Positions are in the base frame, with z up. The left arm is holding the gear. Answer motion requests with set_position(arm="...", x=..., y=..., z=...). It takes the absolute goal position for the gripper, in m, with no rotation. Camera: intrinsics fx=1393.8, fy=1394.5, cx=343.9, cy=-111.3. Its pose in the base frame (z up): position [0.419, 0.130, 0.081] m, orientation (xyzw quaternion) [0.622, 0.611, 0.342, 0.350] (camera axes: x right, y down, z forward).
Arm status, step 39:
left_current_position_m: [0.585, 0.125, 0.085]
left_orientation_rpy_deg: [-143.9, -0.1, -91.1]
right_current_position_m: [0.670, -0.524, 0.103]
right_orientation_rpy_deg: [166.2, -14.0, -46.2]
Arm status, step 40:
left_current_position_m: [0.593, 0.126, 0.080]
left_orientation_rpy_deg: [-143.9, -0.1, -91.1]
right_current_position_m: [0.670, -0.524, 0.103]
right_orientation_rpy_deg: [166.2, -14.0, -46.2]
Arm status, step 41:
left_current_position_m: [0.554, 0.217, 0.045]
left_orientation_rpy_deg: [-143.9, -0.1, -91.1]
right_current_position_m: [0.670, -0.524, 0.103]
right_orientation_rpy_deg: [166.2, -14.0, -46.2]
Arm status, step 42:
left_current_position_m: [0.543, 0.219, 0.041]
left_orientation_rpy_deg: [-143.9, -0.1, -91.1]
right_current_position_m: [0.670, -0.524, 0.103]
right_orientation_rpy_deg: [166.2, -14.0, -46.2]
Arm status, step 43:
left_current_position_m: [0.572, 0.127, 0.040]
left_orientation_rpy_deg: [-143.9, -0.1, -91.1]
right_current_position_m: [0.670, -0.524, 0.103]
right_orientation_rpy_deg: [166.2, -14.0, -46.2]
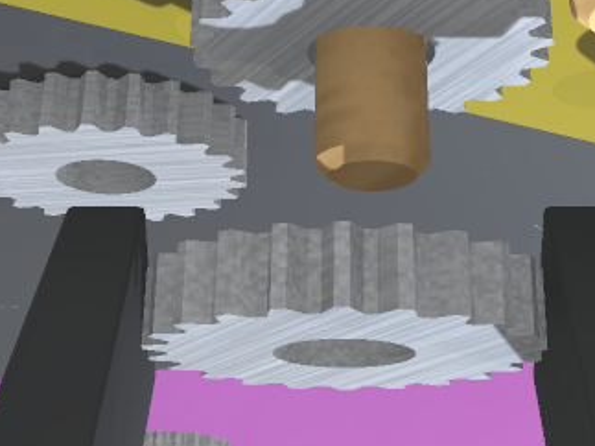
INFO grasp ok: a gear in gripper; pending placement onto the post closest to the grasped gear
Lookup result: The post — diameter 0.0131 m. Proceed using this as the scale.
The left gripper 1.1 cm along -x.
set_position(arm="left", x=0.561, y=0.127, z=0.040)
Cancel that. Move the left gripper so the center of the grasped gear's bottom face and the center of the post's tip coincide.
set_position(arm="left", x=0.571, y=0.130, z=0.029)
